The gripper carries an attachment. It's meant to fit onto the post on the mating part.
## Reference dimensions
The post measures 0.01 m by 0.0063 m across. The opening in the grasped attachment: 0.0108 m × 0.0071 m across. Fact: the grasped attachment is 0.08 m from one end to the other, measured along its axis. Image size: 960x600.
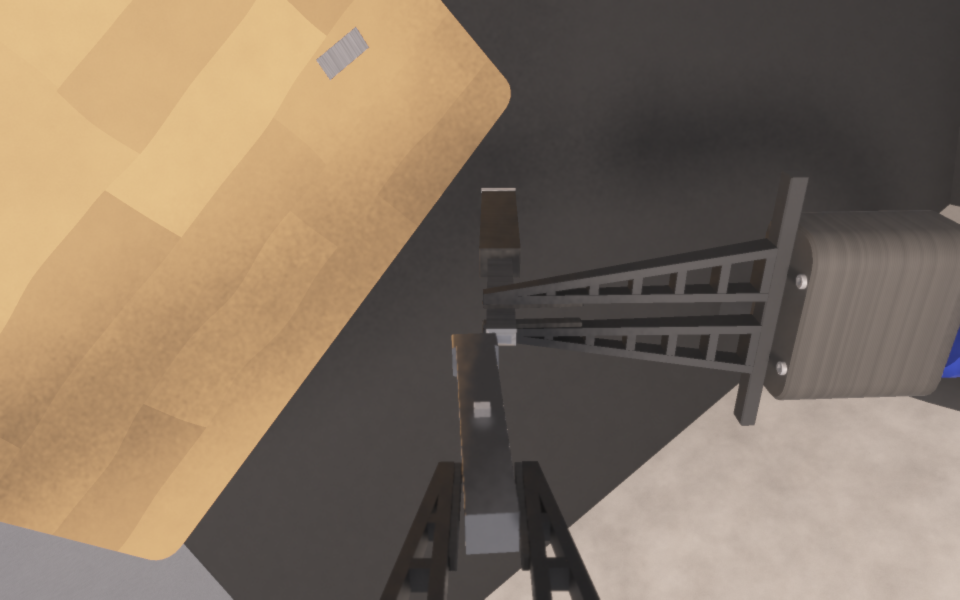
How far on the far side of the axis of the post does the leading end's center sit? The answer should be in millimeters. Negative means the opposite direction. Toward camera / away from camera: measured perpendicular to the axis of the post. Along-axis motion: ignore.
-0.4

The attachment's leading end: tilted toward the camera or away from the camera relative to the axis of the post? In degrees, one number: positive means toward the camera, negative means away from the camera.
+1

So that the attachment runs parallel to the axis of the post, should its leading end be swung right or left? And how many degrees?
right, 4°

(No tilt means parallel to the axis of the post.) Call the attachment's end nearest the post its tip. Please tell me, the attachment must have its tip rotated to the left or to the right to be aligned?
To the right.

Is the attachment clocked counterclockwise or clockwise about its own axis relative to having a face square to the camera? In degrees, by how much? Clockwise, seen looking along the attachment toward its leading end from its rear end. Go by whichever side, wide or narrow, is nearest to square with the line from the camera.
clockwise, 4°

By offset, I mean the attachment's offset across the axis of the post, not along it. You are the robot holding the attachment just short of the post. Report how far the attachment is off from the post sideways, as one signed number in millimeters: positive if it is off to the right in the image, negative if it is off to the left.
-8.8 mm

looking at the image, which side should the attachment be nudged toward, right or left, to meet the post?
right

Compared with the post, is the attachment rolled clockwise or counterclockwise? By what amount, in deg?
counterclockwise, 1°

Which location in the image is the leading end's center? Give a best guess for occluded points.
[474, 347]

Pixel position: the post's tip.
[501, 339]

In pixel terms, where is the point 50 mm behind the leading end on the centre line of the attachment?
[484, 447]

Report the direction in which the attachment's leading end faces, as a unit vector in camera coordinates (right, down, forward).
[-0.06, -0.46, 0.88]

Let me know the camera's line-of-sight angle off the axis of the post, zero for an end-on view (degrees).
30°

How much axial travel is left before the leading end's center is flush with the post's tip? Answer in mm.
6.0 mm

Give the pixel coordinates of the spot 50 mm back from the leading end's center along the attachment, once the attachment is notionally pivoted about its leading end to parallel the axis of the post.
[469, 444]

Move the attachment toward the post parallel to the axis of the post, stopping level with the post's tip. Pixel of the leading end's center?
[474, 338]

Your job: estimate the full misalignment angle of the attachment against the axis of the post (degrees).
4°
